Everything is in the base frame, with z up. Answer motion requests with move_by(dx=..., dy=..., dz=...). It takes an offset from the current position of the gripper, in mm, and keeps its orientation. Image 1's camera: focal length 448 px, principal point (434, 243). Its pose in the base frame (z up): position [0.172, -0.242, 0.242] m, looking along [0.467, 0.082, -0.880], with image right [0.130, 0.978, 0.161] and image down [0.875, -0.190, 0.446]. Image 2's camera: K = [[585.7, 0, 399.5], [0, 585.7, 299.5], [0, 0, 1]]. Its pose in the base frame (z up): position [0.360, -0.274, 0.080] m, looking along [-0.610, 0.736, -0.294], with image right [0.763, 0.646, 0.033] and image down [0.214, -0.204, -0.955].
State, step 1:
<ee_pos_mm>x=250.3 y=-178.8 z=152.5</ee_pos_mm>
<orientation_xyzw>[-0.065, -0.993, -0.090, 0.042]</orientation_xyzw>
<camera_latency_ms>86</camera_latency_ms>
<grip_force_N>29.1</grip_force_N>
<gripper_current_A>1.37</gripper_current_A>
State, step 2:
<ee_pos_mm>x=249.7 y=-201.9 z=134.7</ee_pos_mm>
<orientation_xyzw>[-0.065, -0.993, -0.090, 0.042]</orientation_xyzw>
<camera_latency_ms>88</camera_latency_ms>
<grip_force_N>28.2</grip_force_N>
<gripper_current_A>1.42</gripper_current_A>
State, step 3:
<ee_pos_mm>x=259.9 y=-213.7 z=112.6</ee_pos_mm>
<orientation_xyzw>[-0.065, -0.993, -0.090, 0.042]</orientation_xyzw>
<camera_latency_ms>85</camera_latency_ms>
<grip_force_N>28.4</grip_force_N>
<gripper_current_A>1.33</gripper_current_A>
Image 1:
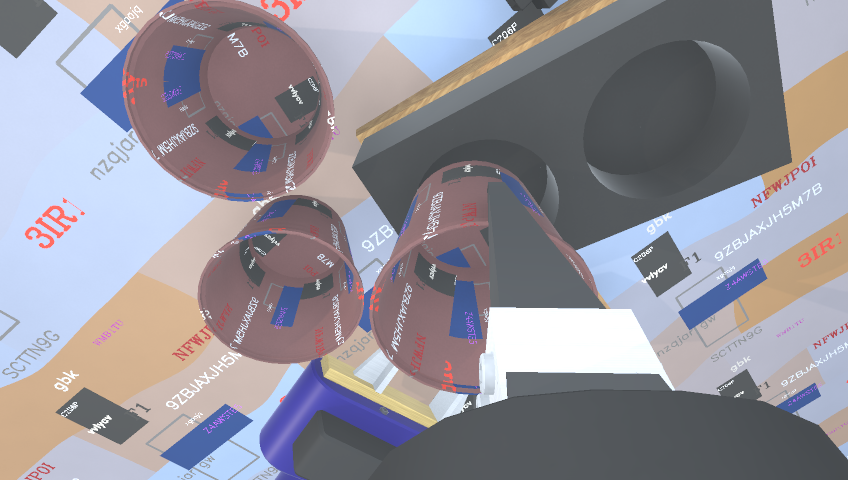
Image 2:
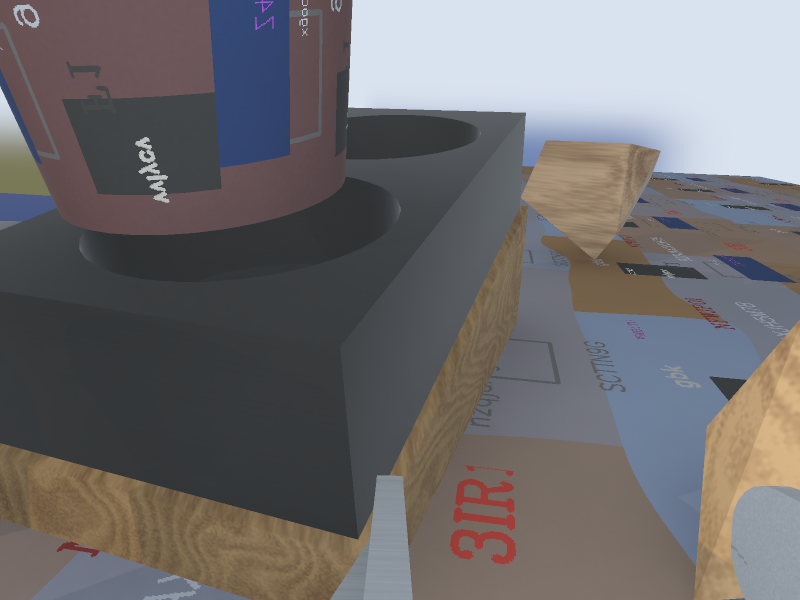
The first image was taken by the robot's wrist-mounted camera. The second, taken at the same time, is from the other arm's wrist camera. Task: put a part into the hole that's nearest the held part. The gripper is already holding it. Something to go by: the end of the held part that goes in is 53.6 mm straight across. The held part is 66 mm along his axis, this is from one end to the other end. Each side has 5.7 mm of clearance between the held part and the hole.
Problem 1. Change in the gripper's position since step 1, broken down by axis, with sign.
x=9.6 y=-34.9 z=-39.9
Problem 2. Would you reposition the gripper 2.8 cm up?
move_by(dx=0.0, dy=0.0, dz=28.0)
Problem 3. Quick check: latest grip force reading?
28.4 N
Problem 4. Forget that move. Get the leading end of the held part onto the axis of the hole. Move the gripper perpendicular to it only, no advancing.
move_by(dx=0.5, dy=7.2, dz=1.3)
